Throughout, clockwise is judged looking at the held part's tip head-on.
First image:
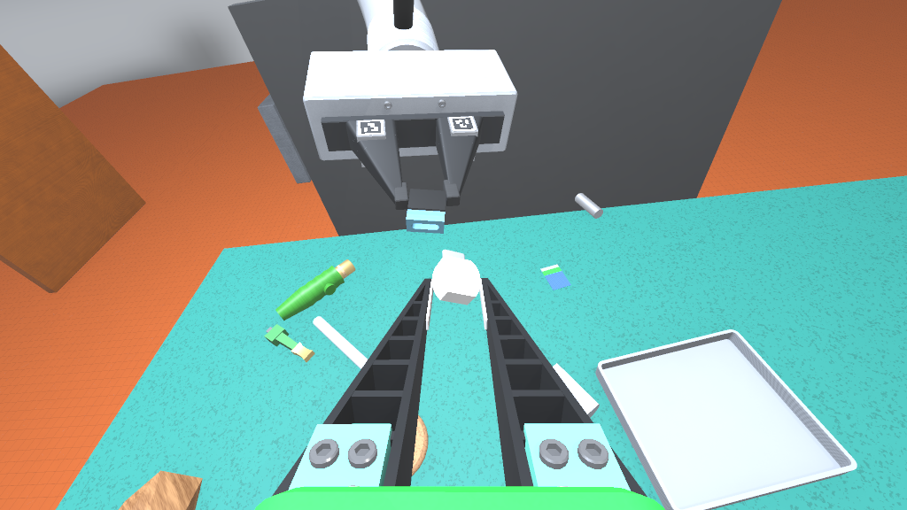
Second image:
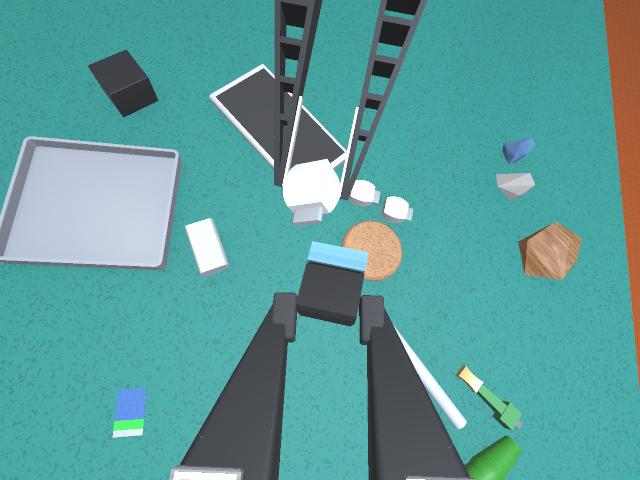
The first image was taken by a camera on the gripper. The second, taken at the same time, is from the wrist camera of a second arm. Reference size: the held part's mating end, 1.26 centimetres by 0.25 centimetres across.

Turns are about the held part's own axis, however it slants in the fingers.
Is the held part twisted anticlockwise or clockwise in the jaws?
anticlockwise
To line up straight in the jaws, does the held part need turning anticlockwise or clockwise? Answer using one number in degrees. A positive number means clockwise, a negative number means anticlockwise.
27.0
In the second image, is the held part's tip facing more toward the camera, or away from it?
toward
